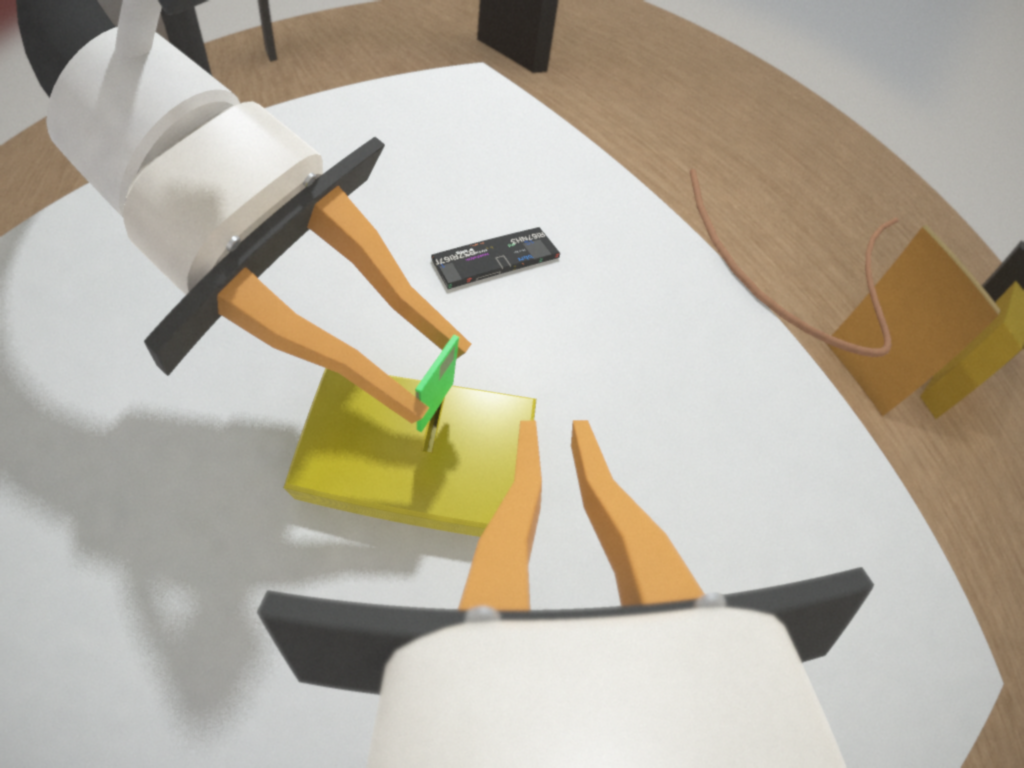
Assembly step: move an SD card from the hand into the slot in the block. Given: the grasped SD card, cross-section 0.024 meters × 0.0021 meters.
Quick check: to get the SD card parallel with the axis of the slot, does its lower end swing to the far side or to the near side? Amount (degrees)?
near side, 2.6°

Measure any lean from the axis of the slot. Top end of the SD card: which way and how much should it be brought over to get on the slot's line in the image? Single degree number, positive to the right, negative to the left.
-3.5°

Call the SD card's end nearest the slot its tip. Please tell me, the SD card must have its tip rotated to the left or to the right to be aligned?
To the right.

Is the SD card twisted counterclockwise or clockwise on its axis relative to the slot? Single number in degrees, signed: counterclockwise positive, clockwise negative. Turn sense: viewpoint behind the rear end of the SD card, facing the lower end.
-18.7

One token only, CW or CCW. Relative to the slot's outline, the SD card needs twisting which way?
CCW
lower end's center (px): [435, 406]
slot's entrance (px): [433, 422]
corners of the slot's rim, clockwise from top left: [435, 395], [443, 396], [431, 451], [422, 450]
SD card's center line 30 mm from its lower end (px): [437, 365]
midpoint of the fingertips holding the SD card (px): [442, 382]
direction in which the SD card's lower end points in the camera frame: [-0.16, 0.49, 0.85]
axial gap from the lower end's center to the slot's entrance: 1.45 cm
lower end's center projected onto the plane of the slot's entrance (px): [437, 423]
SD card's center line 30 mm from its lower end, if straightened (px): [431, 361]
